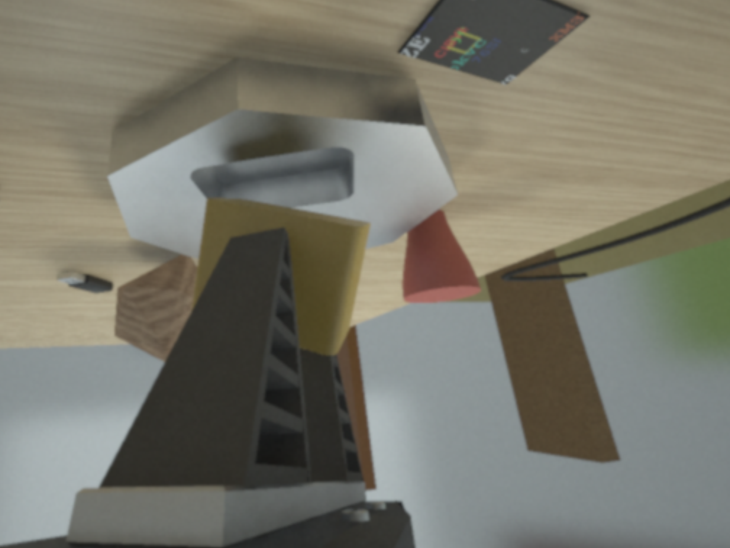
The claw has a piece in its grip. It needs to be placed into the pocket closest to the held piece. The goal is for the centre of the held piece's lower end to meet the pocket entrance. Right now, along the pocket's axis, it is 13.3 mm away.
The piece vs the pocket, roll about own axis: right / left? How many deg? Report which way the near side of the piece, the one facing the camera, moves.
7° left
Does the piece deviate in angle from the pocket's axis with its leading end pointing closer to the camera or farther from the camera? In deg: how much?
29° closer
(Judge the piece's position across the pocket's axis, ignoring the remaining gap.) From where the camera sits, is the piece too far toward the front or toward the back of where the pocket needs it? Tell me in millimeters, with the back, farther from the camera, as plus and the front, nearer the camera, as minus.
-8.2 mm
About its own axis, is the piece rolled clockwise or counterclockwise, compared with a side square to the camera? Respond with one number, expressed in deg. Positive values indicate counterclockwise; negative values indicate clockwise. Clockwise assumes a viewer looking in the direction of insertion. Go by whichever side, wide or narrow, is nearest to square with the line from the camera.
16
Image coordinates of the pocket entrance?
(277, 186)
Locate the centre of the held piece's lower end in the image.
(292, 210)
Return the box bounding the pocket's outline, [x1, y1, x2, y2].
[183, 143, 354, 217]
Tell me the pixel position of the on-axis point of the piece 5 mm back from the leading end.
(289, 226)
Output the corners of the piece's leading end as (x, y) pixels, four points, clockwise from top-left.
(201, 197), (244, 198), (372, 222), (361, 227)
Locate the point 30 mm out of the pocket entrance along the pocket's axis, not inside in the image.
(282, 271)
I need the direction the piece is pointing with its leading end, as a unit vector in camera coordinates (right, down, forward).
[0.16, -0.97, -0.16]
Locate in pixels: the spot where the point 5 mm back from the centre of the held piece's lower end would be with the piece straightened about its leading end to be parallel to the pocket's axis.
(293, 225)
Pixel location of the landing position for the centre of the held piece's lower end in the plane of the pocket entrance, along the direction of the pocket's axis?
(289, 172)
